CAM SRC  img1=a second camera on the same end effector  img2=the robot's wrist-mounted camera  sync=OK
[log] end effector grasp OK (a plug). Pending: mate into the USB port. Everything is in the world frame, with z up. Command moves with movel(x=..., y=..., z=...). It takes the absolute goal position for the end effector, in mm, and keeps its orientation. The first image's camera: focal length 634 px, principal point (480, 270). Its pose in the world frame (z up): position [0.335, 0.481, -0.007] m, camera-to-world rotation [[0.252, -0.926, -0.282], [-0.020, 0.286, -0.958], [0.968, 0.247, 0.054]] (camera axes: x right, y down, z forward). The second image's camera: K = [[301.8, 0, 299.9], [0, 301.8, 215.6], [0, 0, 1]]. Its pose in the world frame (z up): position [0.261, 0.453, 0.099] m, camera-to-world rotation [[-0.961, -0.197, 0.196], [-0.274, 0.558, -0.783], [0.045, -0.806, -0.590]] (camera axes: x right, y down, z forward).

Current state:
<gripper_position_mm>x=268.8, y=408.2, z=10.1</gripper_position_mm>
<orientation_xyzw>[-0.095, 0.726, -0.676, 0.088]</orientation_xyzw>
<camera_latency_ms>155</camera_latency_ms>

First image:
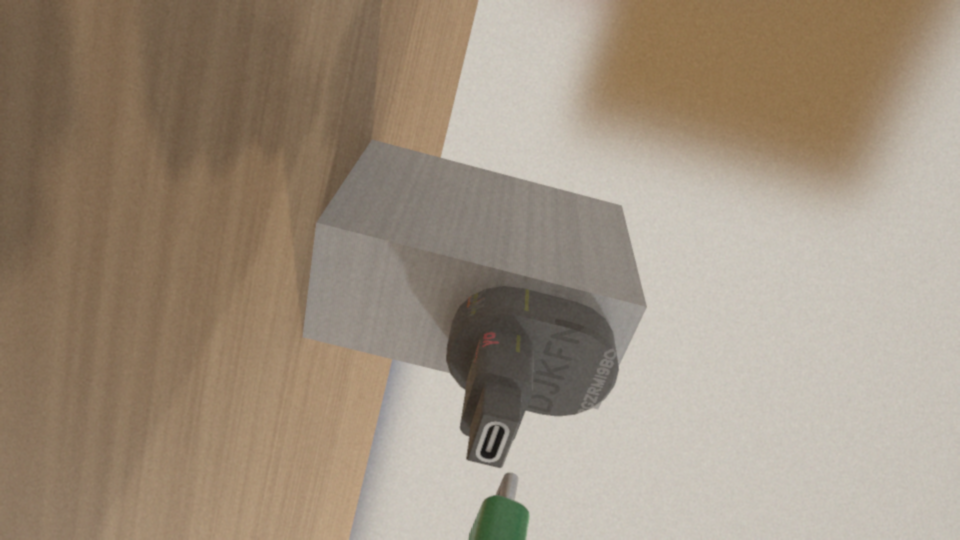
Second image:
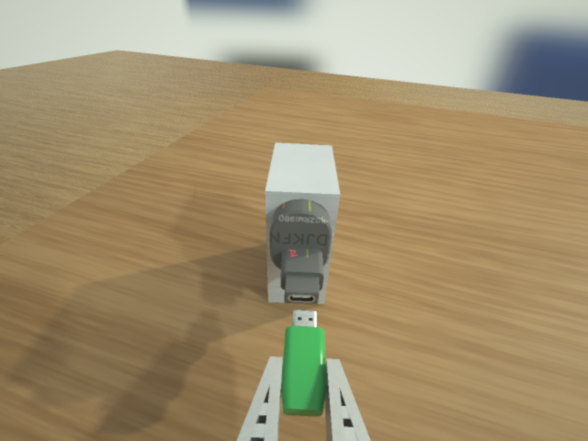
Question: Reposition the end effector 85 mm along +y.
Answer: movel(x=268.8, y=493.2, z=10.1)
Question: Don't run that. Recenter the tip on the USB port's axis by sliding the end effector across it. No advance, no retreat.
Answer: movel(x=269.9, y=408.5, z=6.9)
